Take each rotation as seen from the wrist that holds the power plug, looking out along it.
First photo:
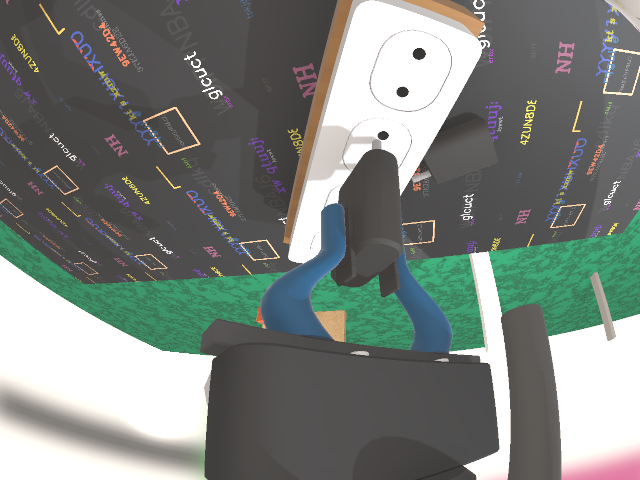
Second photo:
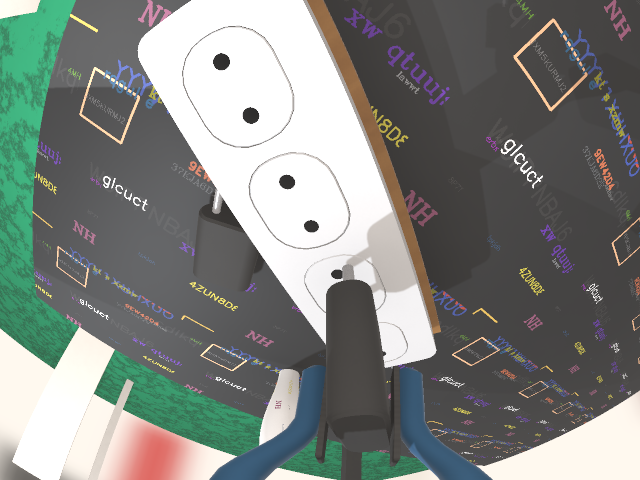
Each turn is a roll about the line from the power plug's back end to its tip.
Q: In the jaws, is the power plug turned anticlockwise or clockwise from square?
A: Anticlockwise
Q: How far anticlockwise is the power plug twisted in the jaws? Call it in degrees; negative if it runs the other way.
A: 10
